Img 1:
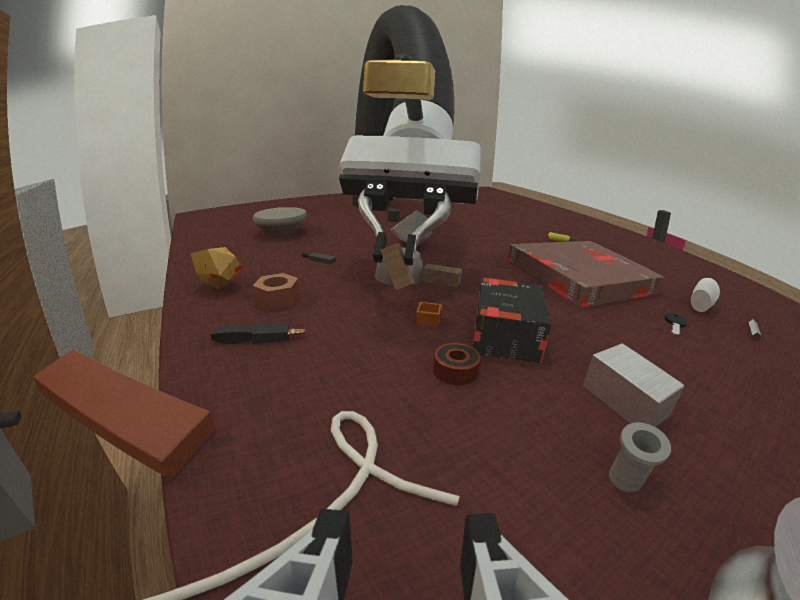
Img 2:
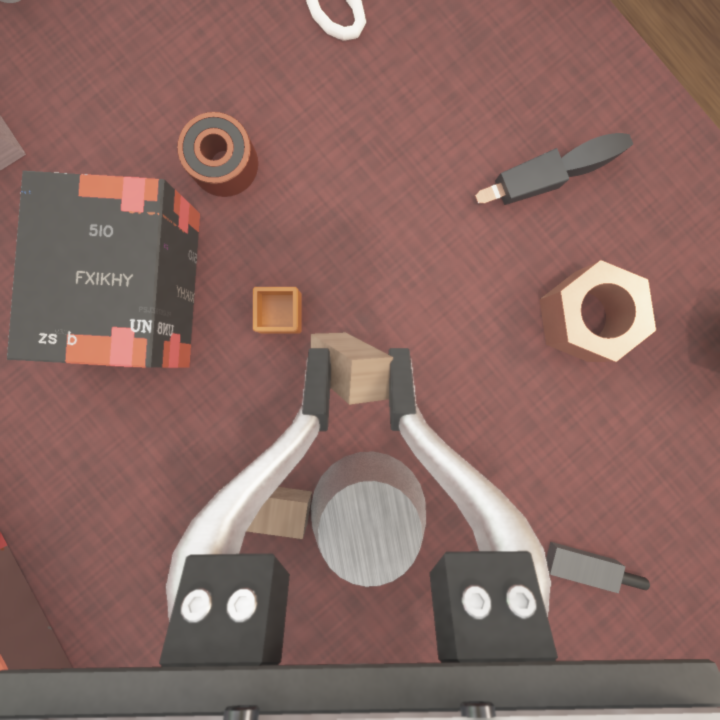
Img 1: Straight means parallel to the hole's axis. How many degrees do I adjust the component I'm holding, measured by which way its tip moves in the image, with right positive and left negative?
-24°

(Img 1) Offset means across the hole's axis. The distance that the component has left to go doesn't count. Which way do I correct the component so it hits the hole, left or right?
right

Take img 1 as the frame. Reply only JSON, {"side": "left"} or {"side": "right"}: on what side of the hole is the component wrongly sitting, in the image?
{"side": "left"}

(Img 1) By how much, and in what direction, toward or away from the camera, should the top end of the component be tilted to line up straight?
22° toward the camera

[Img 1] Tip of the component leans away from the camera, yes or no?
No

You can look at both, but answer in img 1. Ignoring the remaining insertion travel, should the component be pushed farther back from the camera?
No.

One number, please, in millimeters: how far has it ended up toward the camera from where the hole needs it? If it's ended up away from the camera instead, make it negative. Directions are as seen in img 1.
-18.2 mm

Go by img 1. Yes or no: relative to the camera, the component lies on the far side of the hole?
Yes
